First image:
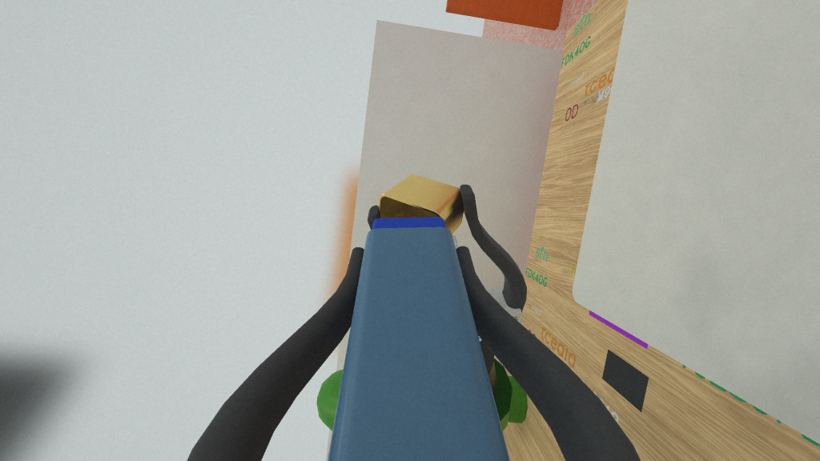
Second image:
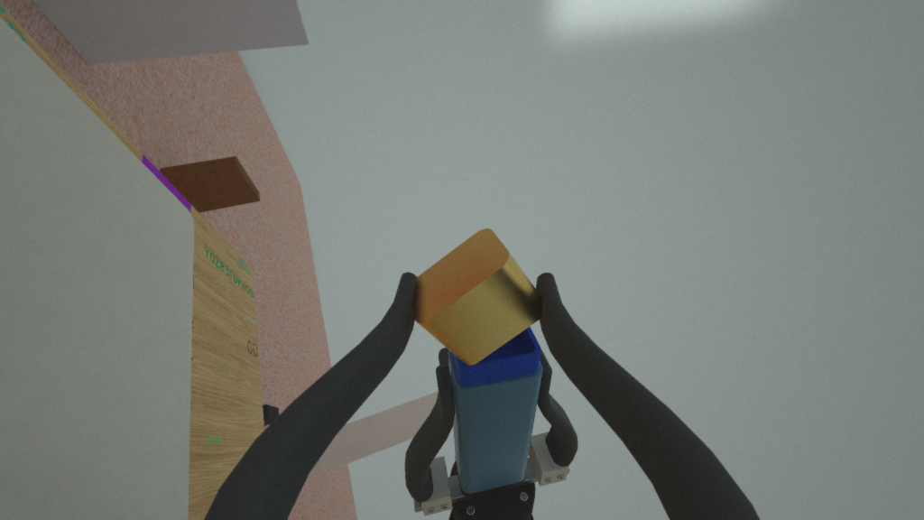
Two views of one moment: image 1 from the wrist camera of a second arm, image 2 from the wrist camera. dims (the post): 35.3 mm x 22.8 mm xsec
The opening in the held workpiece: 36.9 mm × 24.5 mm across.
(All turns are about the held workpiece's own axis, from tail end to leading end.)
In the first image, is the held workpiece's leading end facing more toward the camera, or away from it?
Toward
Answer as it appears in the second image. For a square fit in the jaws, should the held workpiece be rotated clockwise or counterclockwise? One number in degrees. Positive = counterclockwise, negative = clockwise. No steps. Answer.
-20
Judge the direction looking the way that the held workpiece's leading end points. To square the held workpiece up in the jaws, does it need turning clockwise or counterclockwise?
Clockwise
